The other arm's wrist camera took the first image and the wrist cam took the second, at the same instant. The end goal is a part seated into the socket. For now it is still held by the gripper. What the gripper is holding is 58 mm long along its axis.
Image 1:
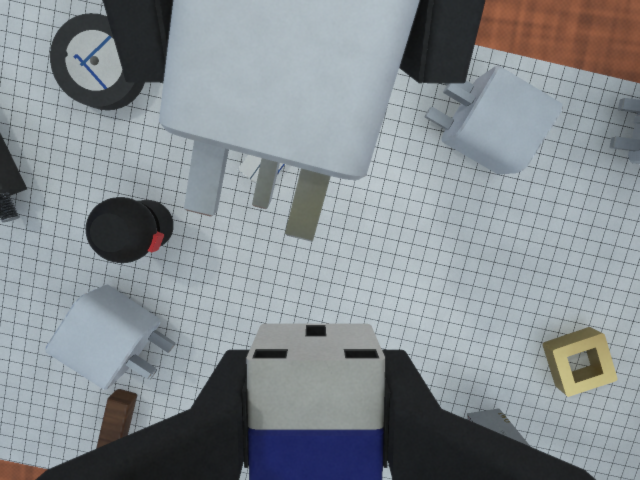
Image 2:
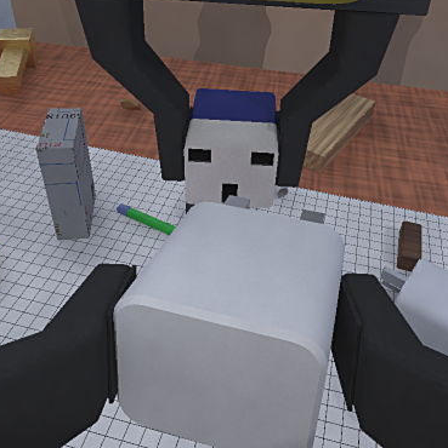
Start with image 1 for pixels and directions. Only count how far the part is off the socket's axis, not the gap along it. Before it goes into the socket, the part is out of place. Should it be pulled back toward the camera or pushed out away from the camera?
Pushed out
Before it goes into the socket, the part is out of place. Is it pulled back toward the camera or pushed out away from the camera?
Pulled back
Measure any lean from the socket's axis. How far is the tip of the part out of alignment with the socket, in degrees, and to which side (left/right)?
14 degrees, left
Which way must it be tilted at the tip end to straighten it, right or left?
right
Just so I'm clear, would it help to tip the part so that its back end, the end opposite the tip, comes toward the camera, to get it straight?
No
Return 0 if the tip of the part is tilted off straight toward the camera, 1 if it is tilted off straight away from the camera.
1
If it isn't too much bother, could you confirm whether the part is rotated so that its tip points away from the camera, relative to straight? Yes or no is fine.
Yes
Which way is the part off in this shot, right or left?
It's off to the left.
